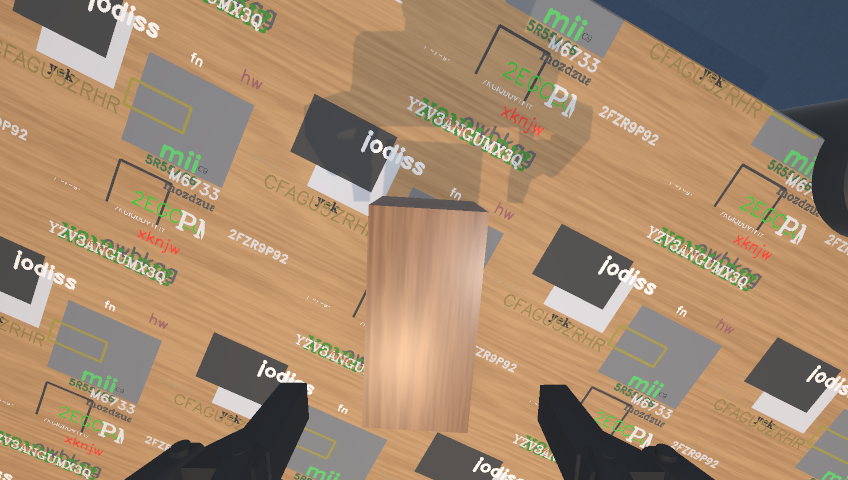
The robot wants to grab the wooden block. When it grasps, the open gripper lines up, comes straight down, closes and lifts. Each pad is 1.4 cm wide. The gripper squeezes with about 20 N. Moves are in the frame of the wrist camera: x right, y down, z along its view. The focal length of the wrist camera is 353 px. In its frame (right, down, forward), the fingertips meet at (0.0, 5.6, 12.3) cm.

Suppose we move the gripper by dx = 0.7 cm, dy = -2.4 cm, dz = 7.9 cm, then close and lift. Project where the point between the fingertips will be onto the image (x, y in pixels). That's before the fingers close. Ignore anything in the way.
(435, 295)

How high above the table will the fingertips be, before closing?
2.9 cm

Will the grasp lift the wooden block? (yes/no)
yes

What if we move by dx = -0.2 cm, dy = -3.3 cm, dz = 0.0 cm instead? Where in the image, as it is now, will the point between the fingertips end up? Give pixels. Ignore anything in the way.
(416, 307)

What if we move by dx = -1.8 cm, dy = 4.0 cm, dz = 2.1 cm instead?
(378, 474)

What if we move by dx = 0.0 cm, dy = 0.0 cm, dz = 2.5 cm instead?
(423, 374)

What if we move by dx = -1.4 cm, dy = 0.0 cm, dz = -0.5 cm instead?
(380, 408)

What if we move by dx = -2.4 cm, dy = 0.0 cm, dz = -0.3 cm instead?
(351, 405)

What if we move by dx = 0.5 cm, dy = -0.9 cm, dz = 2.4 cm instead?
(435, 353)

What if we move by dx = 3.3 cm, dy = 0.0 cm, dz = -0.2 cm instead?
(520, 404)
